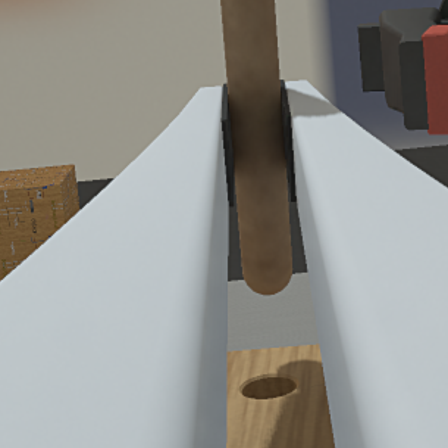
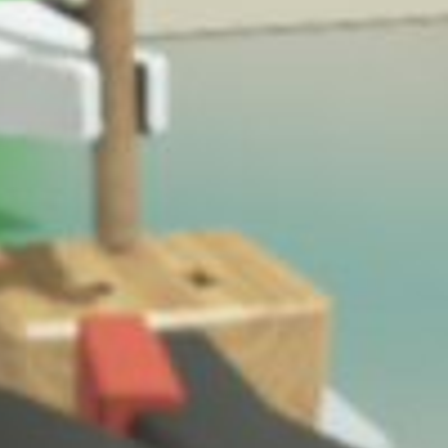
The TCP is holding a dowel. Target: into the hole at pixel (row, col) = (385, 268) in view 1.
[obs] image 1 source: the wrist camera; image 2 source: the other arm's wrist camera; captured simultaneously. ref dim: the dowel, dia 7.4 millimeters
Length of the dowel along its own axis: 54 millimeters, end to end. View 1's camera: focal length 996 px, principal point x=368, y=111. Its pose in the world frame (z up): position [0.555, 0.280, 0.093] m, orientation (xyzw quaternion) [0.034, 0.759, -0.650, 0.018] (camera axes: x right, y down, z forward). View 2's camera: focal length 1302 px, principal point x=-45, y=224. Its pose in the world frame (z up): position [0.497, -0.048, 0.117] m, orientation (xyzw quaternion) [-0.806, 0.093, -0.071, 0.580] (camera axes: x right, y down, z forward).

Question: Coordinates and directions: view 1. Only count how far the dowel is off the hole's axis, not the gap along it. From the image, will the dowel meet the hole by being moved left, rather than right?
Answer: Yes

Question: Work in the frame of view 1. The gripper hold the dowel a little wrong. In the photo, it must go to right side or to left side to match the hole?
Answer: Left side

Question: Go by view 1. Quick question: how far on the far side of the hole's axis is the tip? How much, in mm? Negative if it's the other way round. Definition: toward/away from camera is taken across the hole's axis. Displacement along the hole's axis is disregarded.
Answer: 11

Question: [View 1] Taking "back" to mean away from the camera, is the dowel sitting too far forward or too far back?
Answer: too far back

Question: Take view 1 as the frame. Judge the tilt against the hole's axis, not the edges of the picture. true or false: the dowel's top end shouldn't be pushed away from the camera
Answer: false

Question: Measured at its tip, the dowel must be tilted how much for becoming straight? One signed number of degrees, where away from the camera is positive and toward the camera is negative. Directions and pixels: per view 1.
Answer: -7°

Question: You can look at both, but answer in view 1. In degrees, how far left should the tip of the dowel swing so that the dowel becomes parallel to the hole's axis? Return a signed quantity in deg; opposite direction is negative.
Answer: -1
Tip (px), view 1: x=269, y=292
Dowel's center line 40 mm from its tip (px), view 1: x=249, y=26
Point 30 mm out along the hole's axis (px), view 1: x=249, y=174
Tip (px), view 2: x=116, y=254
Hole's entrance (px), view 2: x=92, y=287
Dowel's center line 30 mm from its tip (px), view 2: x=111, y=68
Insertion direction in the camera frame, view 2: [-0.01, 0.95, 0.32]
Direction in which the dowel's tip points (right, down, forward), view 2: [0.05, 0.98, 0.20]
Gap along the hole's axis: 10 mm
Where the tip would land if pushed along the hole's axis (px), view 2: x=113, y=310
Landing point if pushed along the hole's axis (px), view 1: x=274, y=355
